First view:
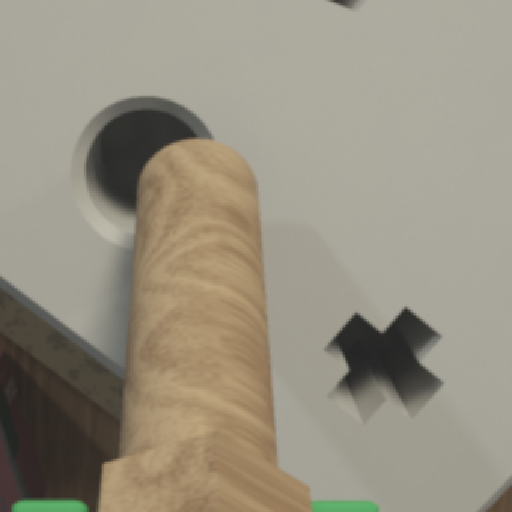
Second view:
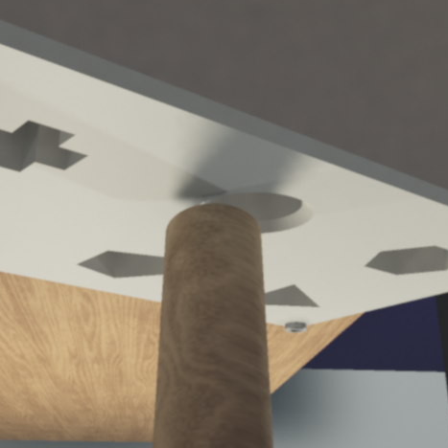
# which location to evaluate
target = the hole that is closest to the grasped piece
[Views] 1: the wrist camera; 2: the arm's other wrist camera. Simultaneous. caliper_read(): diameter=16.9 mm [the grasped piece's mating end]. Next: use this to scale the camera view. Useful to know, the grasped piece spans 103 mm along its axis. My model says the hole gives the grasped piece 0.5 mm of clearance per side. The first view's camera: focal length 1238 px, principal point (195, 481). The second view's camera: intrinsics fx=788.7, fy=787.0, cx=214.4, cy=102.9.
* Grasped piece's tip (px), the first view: (197, 194)
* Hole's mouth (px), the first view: (146, 175)
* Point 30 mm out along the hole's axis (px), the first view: (139, 209)
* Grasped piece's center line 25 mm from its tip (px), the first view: (197, 295)
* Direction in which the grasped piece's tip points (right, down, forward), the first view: [0.00, -0.68, 0.74]
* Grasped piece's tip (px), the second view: (213, 235)
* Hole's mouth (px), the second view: (253, 214)
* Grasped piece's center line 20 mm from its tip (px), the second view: (213, 335)
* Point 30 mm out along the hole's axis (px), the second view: (256, 389)
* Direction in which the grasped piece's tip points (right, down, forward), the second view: [0.00, -0.65, 0.76]
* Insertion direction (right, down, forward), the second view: [0.01, -0.88, 0.47]
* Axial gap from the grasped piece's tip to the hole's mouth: 4.7 mm
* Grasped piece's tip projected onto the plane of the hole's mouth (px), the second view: (213, 210)
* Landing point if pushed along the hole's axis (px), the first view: (197, 189)
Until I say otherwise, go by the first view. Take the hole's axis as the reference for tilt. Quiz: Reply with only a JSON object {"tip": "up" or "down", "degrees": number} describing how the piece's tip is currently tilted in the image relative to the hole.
{"tip": "up", "degrees": 21}
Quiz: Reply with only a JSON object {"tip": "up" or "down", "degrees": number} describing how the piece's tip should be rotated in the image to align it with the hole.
{"tip": "down", "degrees": 21}
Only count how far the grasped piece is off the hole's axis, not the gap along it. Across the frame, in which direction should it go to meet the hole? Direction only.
left
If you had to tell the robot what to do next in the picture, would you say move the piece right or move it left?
I'd say move it left.
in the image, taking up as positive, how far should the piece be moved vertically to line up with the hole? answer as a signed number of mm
+2.0 mm
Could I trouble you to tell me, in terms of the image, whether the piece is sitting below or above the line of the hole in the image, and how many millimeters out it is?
Below, 2.0 mm
